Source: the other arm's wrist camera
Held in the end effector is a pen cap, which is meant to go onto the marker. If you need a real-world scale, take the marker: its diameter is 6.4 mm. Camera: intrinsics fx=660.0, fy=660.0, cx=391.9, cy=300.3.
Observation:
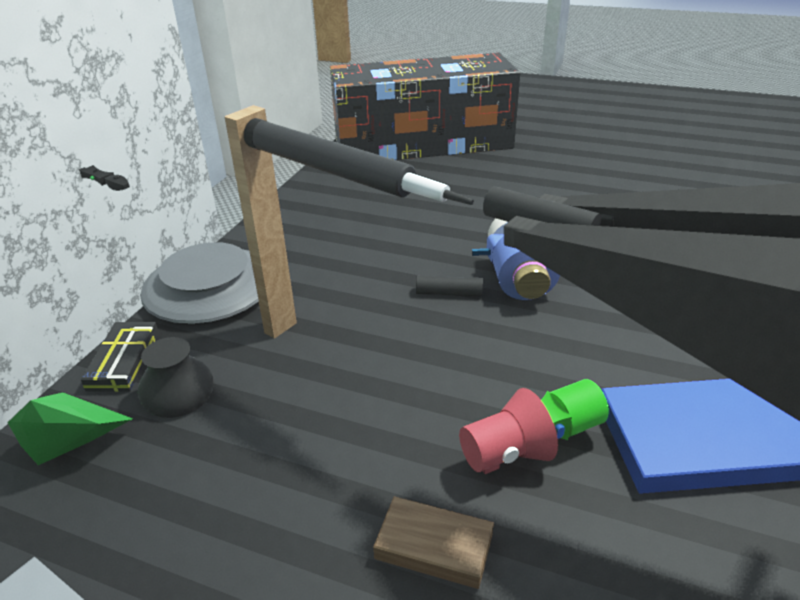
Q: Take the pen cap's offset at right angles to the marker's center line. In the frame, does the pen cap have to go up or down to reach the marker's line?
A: It has to go down in the frame.

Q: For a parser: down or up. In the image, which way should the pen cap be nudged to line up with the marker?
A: down

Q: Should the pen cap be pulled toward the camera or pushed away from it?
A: pushed

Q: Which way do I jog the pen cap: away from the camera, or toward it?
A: away

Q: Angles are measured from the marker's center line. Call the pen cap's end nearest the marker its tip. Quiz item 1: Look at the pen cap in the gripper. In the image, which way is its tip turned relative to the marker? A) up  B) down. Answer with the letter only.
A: B

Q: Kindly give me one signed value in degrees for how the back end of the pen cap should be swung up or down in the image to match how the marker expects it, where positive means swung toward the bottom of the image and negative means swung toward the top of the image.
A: +2°

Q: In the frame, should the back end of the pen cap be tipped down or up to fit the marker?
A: down
